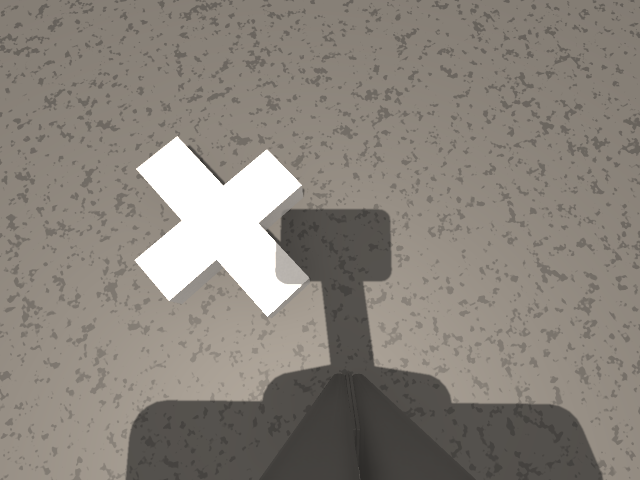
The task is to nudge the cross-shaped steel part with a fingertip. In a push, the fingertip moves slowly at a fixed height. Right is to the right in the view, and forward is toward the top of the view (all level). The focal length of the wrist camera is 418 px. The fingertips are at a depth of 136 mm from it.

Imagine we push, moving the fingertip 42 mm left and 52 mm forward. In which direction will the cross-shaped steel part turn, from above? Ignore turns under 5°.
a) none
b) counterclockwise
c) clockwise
a
